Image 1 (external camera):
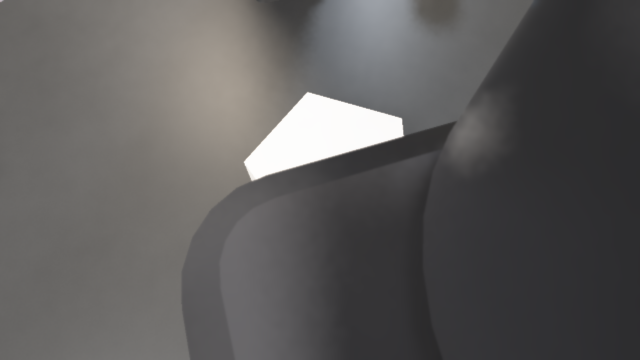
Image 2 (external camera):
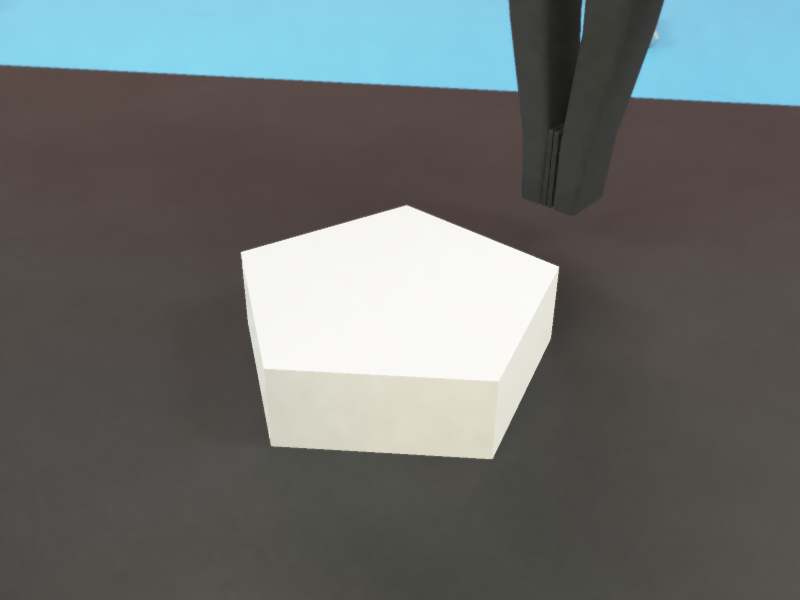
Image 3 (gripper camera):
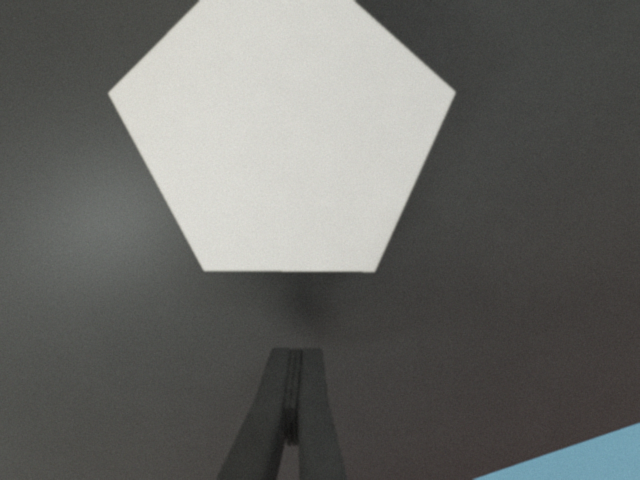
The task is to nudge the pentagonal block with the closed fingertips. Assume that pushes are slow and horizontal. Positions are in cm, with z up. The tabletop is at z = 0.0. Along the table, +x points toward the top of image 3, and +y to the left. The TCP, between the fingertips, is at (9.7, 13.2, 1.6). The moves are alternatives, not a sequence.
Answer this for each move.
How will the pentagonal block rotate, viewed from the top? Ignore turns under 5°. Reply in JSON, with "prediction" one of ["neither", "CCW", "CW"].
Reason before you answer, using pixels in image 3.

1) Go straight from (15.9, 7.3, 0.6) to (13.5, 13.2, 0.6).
Center of mass: (287, 143)
Path: (486, 192) to (297, 260)
Looking along the push, its line passes 3.7 cm left of the center of mass.
Pushing on the left turns it clockwise.
Answer: {"prediction": "CW"}

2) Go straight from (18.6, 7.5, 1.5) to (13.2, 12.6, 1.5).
Center of mass: (287, 143)
Path: (515, 102) to (312, 282)
Looking along the push, its line passes 3.4 cm left of the center of mass.
Pushing on the left turns it clockwise.
Answer: {"prediction": "CW"}
